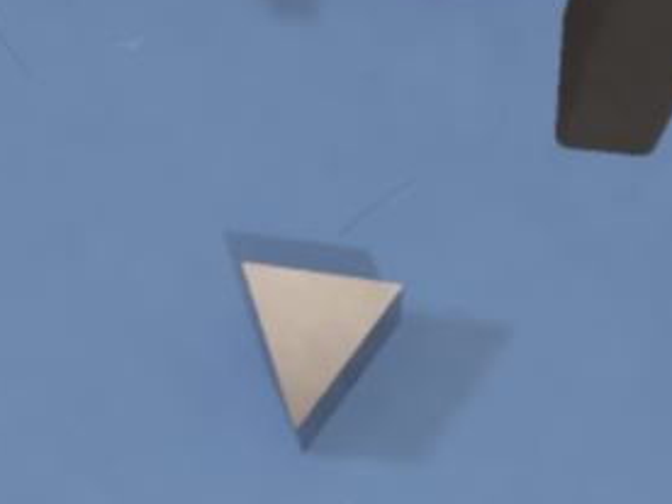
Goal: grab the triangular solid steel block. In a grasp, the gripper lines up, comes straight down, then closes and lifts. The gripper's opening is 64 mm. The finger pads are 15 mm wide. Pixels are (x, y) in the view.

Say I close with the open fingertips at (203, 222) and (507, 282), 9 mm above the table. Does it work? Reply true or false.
false
